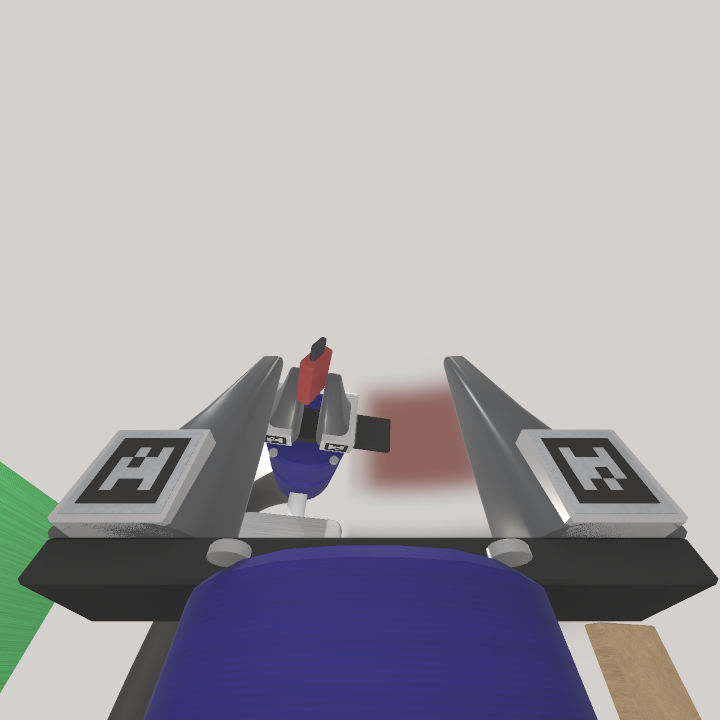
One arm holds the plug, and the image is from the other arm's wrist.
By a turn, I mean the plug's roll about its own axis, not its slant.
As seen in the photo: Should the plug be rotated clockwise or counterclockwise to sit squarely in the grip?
counterclockwise
